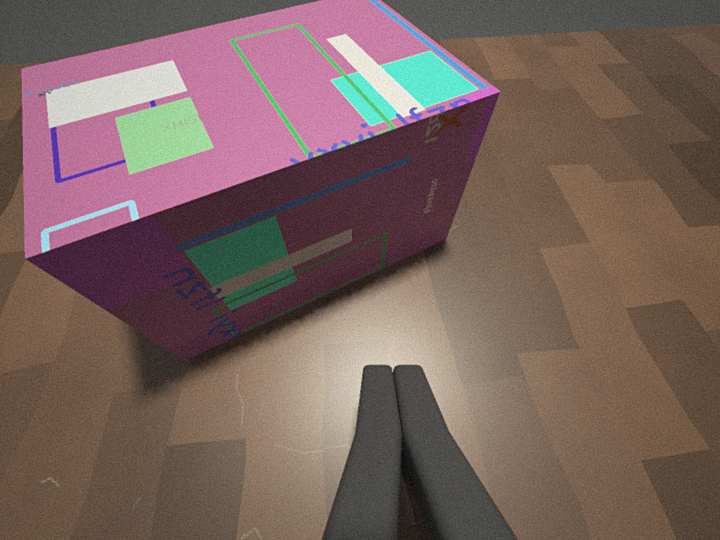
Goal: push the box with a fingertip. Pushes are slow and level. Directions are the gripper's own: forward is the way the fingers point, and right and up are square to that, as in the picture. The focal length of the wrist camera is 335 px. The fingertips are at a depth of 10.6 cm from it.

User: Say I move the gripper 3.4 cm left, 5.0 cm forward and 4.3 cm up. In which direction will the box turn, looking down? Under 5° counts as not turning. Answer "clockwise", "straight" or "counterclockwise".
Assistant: straight
